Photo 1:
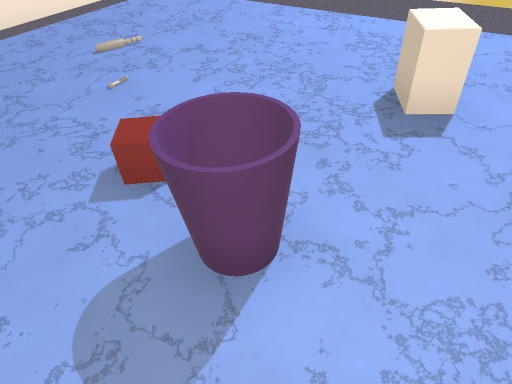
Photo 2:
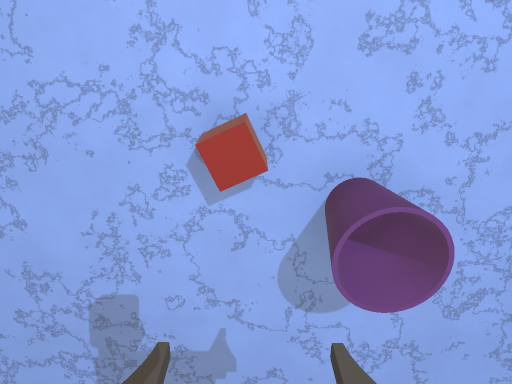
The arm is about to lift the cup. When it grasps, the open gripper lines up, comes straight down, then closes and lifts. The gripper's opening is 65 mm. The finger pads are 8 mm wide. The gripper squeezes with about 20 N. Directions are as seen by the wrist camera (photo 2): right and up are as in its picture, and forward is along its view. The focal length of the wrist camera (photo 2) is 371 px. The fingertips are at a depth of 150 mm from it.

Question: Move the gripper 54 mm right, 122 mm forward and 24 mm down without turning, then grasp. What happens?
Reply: The fingers miss it, and close on air.

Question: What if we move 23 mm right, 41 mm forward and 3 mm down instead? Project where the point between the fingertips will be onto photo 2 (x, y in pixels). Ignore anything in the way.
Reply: [296, 321]

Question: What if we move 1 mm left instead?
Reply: [248, 349]

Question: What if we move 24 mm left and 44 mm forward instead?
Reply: [206, 313]

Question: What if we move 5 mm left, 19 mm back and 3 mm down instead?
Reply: [234, 379]

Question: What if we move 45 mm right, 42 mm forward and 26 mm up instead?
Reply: [339, 264]
